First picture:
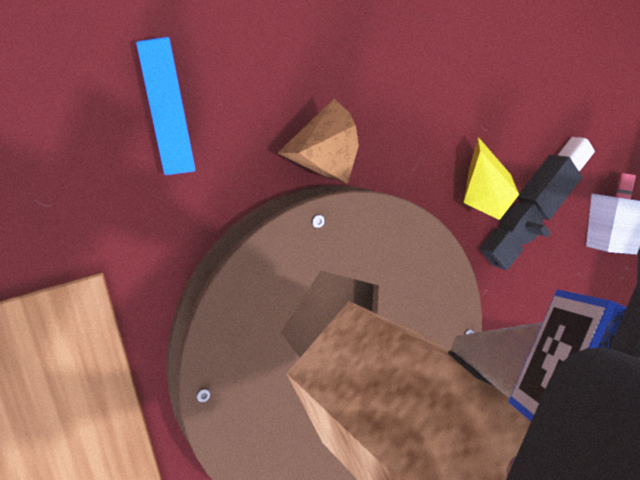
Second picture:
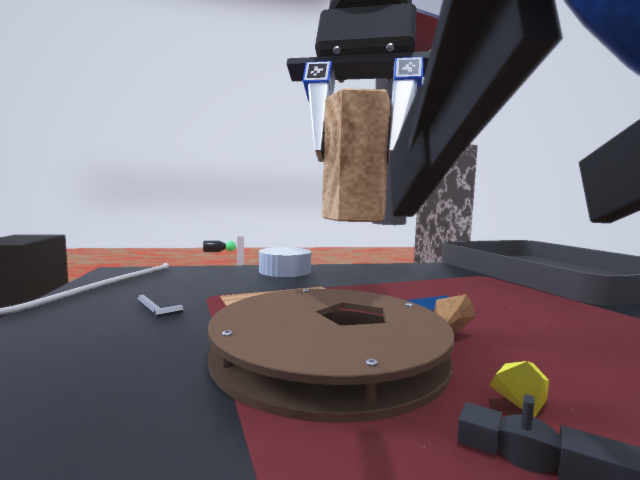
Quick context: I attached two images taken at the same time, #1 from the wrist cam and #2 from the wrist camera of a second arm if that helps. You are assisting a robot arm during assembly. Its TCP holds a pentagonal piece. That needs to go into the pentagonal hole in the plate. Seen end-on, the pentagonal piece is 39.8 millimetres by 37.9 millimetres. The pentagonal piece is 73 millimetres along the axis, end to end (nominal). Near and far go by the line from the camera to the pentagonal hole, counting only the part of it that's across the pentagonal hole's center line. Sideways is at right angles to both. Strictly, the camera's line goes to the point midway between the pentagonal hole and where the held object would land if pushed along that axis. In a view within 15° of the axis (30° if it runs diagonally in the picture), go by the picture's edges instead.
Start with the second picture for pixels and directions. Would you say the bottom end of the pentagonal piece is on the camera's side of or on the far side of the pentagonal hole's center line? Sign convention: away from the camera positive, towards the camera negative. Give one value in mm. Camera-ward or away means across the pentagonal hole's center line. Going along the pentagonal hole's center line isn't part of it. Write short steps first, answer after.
The second picture: tip at (355, 219), pentagonal hole at (353, 313)
The first picture: tip at (354, 371), pentagonal hole at (335, 324)
Let g be the gap along the axis, d the offset away from the second picture's camera, and s the offset to the right in the second picture
s ≈ -0.9 mm
In the second picture it looks 56.2 mm out along the axis: 0.95 g + 0.31 d = 56.2
In the first picture it looks 11.1 mm out along the axis: 0.56 g - 0.79 d - 0.25 s = 11.1
Solving: g = 51.7 mm, d = 22.9 mm
Answer: +22.9

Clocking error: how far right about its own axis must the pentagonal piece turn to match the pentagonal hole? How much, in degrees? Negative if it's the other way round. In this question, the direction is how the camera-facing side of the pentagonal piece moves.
+9
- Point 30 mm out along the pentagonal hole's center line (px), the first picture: (379, 353)
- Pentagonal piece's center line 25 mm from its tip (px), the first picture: (406, 410)
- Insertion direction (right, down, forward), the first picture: [-0.45, -0.19, 0.87]
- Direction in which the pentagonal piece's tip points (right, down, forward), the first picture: [-0.45, -0.19, 0.87]
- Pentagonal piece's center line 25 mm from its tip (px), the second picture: (356, 178)
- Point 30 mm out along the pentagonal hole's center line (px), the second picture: (355, 261)
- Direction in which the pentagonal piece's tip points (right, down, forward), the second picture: [-0.02, 0.99, 0.12]
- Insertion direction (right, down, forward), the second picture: [-0.02, 0.99, 0.12]
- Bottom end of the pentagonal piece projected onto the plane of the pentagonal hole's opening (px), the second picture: (352, 301)
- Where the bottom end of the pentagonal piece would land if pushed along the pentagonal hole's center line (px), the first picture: (280, 314)
